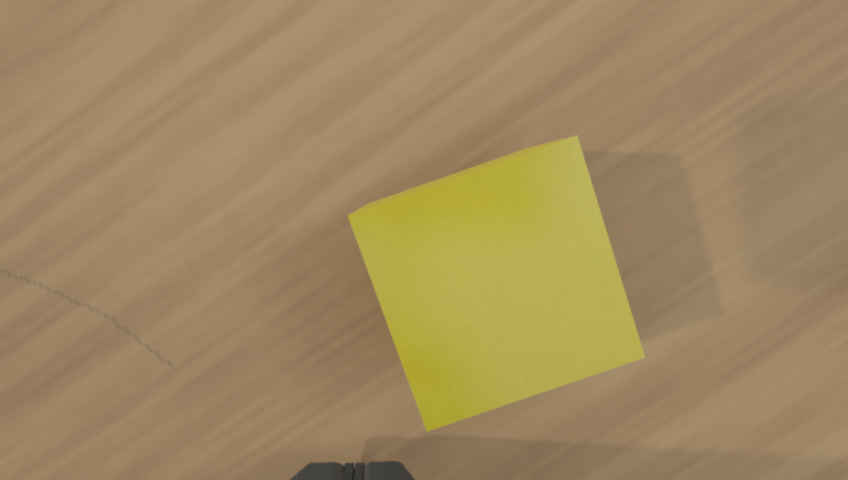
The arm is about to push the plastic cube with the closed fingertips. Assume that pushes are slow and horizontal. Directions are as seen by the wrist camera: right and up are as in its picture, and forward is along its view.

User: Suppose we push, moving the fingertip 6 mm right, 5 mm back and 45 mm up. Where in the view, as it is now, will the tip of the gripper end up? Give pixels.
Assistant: (388, 200)

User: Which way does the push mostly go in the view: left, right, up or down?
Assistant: up

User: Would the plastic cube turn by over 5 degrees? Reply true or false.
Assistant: true

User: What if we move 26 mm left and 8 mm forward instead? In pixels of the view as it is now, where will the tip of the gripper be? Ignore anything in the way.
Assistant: (220, 454)

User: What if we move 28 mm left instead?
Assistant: (184, 473)

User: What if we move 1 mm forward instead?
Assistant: (356, 470)
